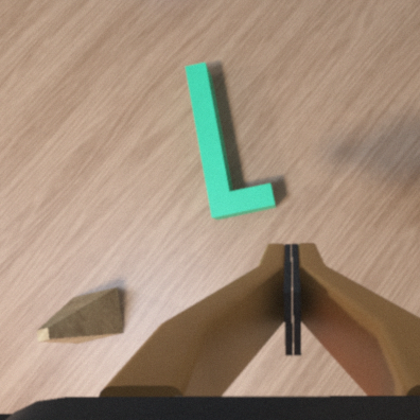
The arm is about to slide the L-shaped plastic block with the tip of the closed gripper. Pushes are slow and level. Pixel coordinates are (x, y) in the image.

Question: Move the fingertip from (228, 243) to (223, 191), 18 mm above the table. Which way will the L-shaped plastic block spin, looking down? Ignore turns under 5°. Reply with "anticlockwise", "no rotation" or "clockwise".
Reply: no rotation
